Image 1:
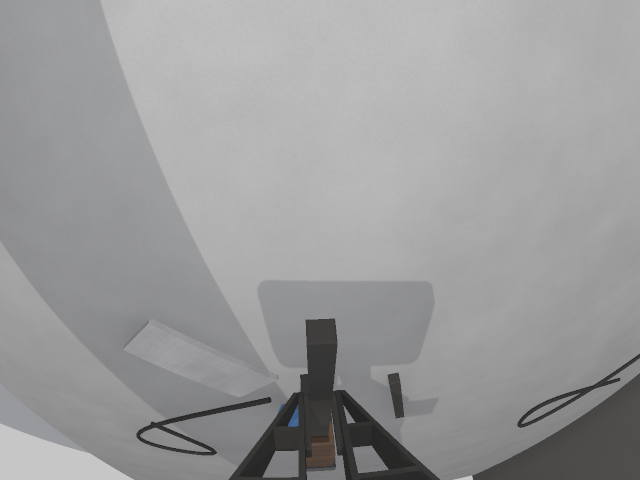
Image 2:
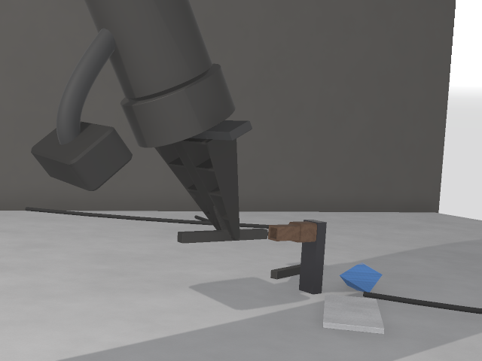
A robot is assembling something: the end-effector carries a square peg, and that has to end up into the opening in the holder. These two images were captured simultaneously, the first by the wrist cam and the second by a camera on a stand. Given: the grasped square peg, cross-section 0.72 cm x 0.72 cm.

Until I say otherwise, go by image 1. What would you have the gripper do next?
It's lined up and straight, so slide it straight in.
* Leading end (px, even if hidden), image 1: (319, 428)
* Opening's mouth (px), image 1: (319, 433)
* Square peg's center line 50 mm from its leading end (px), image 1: (320, 379)
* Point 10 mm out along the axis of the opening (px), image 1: (319, 427)
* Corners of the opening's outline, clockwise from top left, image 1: (309, 426), (327, 425), (329, 441), (310, 442)
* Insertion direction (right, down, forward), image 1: [-0.01, 0.75, 0.66]
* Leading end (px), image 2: (264, 233)
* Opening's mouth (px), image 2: (273, 233)
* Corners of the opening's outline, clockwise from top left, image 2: (270, 227), (276, 228), (276, 238), (269, 237)
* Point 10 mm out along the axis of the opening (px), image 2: (263, 233)
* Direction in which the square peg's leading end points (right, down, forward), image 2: [0.79, 0.02, 0.61]
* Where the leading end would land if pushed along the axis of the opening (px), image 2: (273, 233)
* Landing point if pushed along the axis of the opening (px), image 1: (319, 433)
